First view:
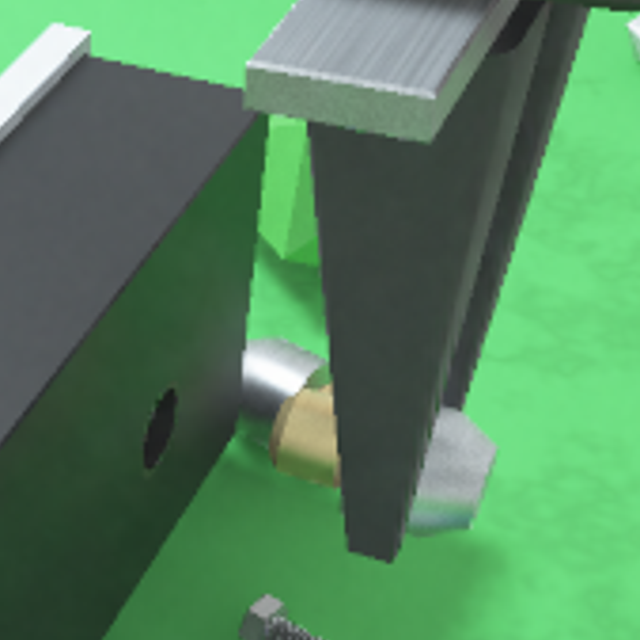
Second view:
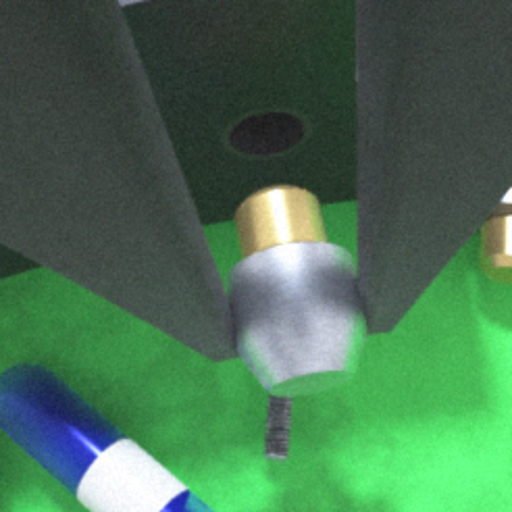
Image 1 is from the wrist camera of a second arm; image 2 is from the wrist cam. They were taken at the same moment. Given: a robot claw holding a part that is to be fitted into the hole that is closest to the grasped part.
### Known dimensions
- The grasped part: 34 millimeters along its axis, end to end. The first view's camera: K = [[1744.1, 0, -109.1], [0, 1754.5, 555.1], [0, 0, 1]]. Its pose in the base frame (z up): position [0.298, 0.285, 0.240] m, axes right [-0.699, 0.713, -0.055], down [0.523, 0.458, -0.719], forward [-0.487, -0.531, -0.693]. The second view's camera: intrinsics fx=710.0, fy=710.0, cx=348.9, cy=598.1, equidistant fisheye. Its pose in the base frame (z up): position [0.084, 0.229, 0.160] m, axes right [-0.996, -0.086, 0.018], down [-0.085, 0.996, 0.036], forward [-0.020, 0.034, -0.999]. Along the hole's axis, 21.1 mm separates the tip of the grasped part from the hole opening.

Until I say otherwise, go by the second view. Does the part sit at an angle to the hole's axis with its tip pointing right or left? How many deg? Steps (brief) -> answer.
Tip at (274, 200)
30 mm back along its center line: (306, 360)
If it were straight, that would be at (301, 359)
The difference has a component of 4.7 px right
At about 6.28 px/mm, that's 4.7 / 6.28 = 0.7 mm
Its rear end leans asin(0.7 / 30) = 1° that way, so its tip points left
=> 1° left
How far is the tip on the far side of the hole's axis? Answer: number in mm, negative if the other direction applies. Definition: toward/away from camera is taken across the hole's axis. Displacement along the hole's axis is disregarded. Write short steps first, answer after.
The second view: tip at (274, 200), hole at (267, 134)
The first view: tip at (279, 426), hole at (160, 429)
Let g be the gap along the axis, d the offset away from the second view's camera, and s the offset to the right in the second view
s ≈ -0.7 mm
In the second view it looks 11.9 mm out along the axis: 0.81 g + 0.59 d = 11.9
In the first view it looks -6.2 mm across the axis (down is positive): 0.74 d - 0.67 s = -6.2
Solving: g = 21.3 mm, d = -9.0 mm
=> -9.0
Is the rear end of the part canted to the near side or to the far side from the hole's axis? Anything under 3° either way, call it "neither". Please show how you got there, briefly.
Tip at (274, 200)
30 mm back along its center line: (306, 360)
If it were straight, that would be at (301, 359)
The difference has a component of 1.7 px to the far side
At about 1.85 px/mm, that's 1.7 / 1.85 = 0.9 mm
Its rear end leans asin(0.9 / 30) = 2° that way, so its tip points to the near side
=> neither
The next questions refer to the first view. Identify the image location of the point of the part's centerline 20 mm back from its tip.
(397, 462)
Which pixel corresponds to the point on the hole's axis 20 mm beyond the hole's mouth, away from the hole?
(269, 462)
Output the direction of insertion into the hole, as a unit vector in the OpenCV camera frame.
[-0.87, -0.31, 0.39]
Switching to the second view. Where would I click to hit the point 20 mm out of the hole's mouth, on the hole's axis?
(281, 218)
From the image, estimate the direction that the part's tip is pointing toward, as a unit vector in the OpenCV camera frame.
[-0.19, -0.98, -0.07]
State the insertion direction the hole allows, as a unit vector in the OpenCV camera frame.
[-0.17, -0.98, -0.04]
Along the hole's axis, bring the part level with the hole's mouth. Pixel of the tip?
(259, 108)
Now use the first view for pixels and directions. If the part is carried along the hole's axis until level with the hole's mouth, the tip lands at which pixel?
(161, 391)
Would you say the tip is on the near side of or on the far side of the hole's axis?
near side
